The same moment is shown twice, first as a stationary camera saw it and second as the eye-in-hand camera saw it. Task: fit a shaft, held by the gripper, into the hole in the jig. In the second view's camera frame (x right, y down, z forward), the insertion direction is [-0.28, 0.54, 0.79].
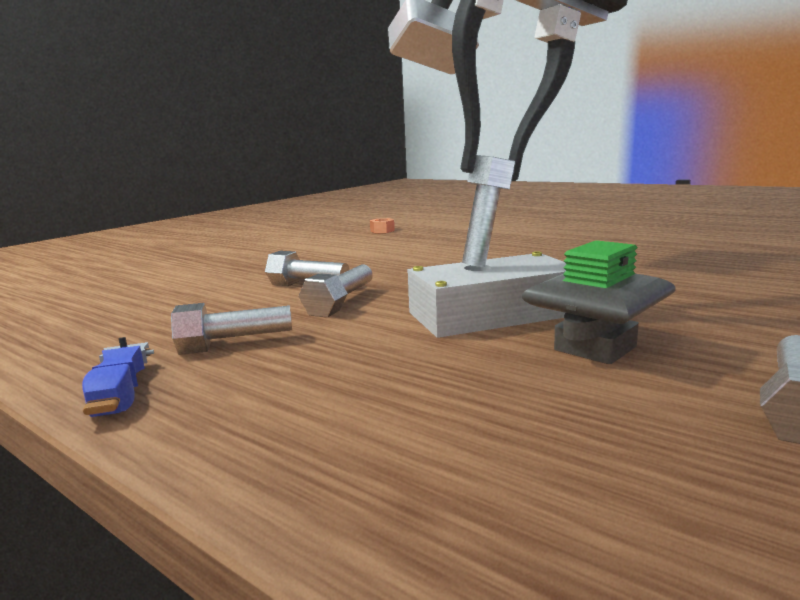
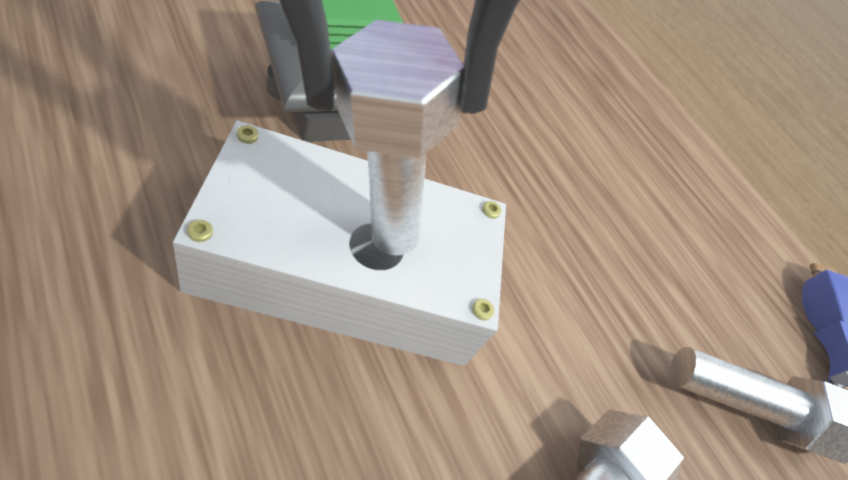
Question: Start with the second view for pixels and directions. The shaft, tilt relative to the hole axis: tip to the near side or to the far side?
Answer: far side

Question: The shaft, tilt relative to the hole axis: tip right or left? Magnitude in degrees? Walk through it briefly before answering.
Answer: Tip at (396, 234)
50 mm back along its center line: (397, 116)
If it were straight, that would be at (445, 122)
The difference has a component of 46.6 px left
At about 4.14 px/mm, that's 46.6 / 4.14 = 11.3 mm
Its rear end leans asin(11.3 / 50) = 13° that way, so its tip points right
Answer: 13 deg right

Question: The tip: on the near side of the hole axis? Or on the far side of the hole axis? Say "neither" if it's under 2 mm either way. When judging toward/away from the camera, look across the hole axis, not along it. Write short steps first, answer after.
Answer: The second view: tip at (396, 234), hole at (377, 246)
The first view: tip at (473, 264), hole at (477, 267)
Let g be the gap along the axis, d the offset away from the second view's camera, and s the offset to the right in the second view
s ≈ 4.1 mm
In the second view it looks 5.5 mm out along the axis: 0.58 g + 0.82 d - 0.02 s = 5.5
In the first view it looks 2.1 mm out along the axis: 0.97 g - 0.23 d - 0.07 s = 2.1
Solving: g = 3.5 mm, d = 4.3 mm
Answer: far side
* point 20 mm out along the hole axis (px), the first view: (477, 237)
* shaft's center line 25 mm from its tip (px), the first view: (481, 225)
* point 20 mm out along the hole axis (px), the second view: (391, 209)
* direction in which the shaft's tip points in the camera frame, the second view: [-0.05, 0.56, 0.82]
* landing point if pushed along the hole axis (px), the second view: (393, 241)
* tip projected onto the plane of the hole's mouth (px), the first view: (473, 269)
